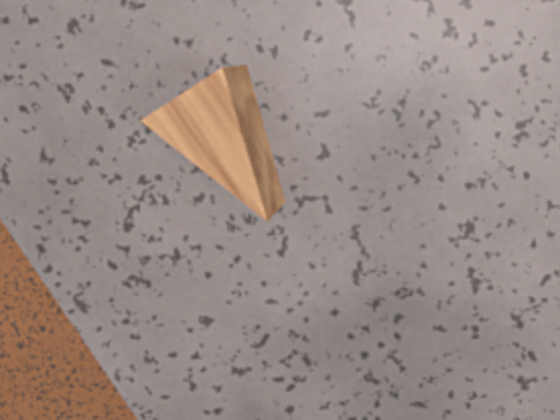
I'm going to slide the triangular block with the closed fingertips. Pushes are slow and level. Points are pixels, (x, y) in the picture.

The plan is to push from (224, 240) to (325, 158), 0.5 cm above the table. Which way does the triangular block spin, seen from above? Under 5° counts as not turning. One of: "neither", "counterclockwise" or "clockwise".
counterclockwise

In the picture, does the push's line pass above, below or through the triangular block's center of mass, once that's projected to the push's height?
Below it

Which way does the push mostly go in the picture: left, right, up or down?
right
